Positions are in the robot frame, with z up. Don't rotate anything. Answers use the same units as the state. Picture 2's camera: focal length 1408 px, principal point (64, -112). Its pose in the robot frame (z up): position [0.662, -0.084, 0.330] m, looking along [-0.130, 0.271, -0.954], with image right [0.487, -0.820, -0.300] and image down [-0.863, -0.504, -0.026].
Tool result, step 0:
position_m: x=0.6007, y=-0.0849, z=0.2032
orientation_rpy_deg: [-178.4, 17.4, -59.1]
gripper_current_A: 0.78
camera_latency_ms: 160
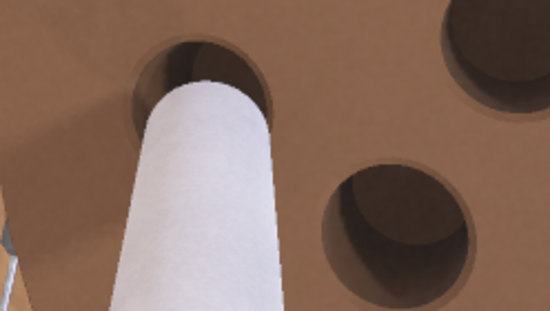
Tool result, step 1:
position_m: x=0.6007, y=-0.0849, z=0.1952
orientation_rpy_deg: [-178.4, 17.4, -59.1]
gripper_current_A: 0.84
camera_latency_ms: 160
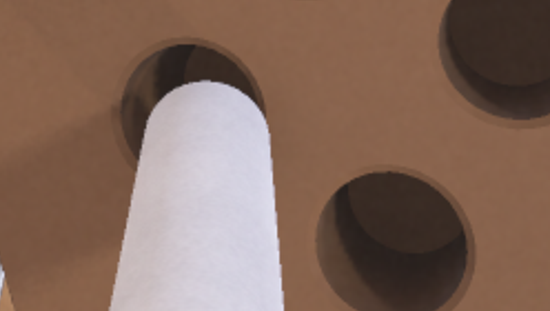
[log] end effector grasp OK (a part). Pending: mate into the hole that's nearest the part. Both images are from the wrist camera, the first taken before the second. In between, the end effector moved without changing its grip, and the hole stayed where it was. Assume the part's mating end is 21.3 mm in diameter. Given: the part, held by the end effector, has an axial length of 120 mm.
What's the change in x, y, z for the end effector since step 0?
x=0.0000, y=0.0000, z=-0.0080
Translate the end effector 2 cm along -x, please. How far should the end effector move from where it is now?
x=-0.0200, y=0.0000, z=0.0000
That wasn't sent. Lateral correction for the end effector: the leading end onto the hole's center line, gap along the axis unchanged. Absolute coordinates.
x=0.6010, y=-0.0793, z=0.1952
